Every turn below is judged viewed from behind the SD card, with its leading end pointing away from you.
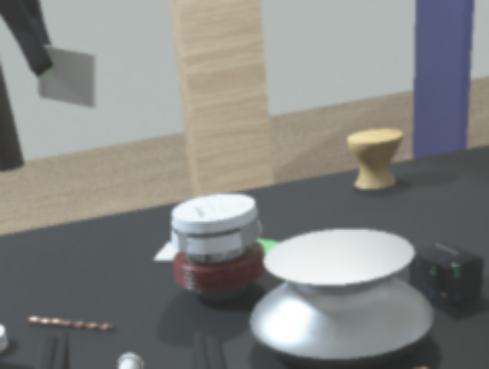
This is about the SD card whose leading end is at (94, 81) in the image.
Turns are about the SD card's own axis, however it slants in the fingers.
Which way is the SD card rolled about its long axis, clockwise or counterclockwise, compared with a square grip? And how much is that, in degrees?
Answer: clockwise, 32°
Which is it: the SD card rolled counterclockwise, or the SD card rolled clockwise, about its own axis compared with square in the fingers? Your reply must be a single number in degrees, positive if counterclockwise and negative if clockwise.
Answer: -32
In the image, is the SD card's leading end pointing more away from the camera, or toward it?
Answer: toward
